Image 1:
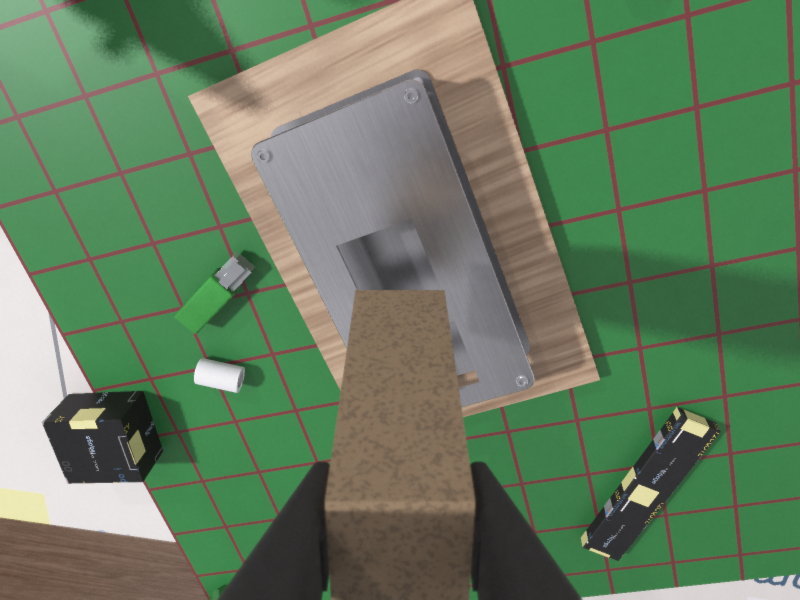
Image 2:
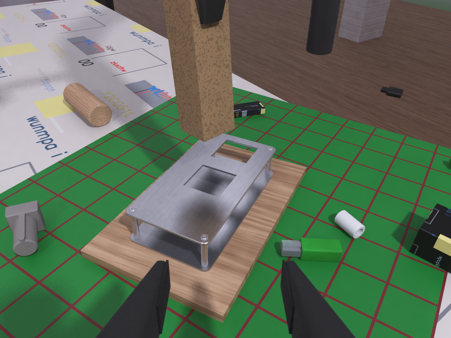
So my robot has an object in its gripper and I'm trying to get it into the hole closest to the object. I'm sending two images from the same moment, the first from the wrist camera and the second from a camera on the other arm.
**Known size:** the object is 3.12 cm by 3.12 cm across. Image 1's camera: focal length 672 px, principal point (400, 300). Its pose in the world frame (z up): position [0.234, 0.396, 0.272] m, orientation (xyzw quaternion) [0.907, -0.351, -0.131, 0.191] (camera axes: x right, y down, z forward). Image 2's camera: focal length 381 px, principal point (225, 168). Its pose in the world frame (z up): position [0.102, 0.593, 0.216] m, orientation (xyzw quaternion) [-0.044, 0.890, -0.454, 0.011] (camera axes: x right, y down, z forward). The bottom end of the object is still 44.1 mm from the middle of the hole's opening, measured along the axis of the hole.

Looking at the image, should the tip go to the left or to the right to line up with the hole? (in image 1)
Left
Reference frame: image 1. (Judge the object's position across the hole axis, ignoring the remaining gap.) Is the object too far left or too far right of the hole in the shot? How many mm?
Right, 10 mm
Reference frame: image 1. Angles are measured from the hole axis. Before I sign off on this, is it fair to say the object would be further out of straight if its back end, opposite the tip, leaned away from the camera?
No
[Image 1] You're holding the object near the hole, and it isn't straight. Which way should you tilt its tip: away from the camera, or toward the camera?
toward
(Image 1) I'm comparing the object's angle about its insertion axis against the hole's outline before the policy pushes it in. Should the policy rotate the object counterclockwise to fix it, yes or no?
Yes.
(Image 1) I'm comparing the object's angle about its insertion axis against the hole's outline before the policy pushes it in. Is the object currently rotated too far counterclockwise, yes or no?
No.
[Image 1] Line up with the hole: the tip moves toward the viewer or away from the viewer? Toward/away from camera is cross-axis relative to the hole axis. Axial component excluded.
Toward
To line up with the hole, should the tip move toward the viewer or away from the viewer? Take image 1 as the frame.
Toward
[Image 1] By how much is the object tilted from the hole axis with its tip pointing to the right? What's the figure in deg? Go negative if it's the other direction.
-6
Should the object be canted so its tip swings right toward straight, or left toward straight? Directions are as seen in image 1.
Right
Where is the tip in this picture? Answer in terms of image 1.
(400, 329)
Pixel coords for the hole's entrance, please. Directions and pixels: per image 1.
(389, 268)
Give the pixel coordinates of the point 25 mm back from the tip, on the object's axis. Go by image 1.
(400, 365)
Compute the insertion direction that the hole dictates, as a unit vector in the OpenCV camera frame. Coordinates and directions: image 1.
[0.10, -0.44, 0.89]
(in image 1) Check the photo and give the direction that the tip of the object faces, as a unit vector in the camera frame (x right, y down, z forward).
[0.00, -0.43, 0.90]
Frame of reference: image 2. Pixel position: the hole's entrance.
(210, 179)
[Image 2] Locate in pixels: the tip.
(207, 129)
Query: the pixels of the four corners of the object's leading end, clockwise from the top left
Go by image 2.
(180, 129), (210, 117), (234, 128), (204, 142)
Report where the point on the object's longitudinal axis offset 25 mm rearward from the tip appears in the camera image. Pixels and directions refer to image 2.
(204, 100)
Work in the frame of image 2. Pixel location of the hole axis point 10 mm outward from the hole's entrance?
(210, 170)
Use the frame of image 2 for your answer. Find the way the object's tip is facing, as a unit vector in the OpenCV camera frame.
[0.06, 0.85, 0.53]
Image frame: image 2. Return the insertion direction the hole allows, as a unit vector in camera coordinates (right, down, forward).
[-0.02, 0.81, 0.59]
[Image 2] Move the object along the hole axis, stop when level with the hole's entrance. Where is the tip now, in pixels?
(207, 173)
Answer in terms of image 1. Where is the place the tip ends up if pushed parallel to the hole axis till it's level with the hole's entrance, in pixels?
(410, 279)
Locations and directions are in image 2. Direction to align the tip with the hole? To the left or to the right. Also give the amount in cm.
Right, 0.2 cm
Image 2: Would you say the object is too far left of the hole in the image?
Yes
